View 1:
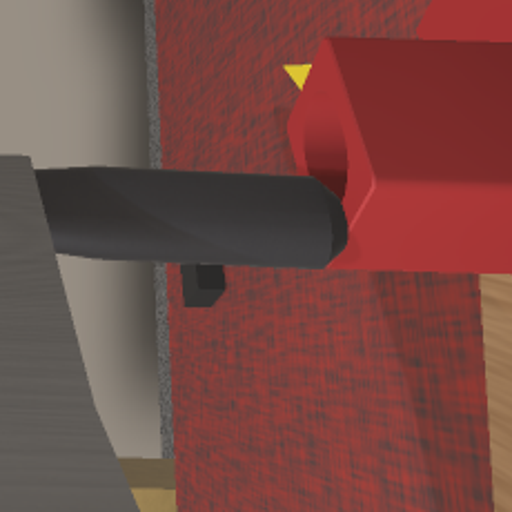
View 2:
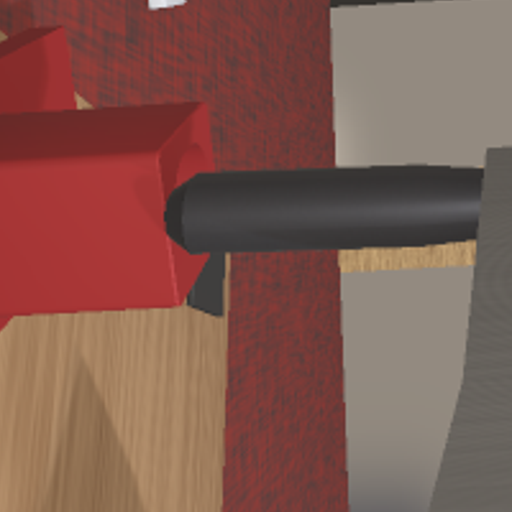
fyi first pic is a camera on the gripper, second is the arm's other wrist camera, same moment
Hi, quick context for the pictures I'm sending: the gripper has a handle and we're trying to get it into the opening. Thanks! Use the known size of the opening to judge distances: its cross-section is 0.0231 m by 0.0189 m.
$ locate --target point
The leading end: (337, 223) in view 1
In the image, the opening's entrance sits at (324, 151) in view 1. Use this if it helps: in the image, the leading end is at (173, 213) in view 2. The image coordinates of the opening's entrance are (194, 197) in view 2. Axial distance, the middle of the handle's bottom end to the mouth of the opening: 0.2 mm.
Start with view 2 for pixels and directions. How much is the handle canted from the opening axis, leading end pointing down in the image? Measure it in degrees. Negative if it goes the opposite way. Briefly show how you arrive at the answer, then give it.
Leading end at (173, 213)
50 mm back along its center line: (462, 203)
If it were straight, that would be at (462, 196)
The difference has a component of 7.2 px down in the image
At about 5.92 px/mm, that's 7.2 / 5.92 = 1.2 mm
Its tail end leans asin(1.2 / 50) = 1° that way, so its leading end points up in the image
Answer: -1
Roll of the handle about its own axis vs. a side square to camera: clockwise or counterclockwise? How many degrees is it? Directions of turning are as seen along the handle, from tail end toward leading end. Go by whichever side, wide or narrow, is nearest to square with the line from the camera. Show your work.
Across its leading end, its midline runs from (170, 193) to (175, 233)
Square to the camera, that would run from (173, 191) to (172, 235)
So it's rolled about 23° counterclockwise
Answer: Counterclockwise, 23°
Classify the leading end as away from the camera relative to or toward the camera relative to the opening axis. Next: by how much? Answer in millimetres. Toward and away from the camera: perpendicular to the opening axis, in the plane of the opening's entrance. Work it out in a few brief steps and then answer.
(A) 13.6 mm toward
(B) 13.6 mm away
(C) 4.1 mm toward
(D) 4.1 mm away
View 2: leading end at (173, 213), opening at (194, 197)
View 1: leading end at (337, 223), opening at (324, 151)
Let g be the gap along the axis, d the offset away from view 2's camera, and s the offset downward in view 2
s ≈ 2.6 mm
In view 2 it looks -3.6 mm out along the axis: 0.96 g + 0.28 d = -3.6
In view 1 it looks 12.5 mm across the axis (down is positive): -0.97 d - 0.25 s = 12.5
Solving: g = 0.2 mm, d = -13.6 mm
Answer: A
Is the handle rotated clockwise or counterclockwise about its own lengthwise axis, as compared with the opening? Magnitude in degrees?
Counterclockwise, 1°
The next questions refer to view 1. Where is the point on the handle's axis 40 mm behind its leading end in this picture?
(112, 212)
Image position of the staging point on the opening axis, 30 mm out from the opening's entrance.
(162, 145)
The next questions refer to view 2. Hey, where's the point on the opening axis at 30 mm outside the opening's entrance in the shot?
(353, 187)
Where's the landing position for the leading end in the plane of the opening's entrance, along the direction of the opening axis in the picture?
(171, 213)
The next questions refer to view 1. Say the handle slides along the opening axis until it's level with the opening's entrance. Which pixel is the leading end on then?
(339, 223)
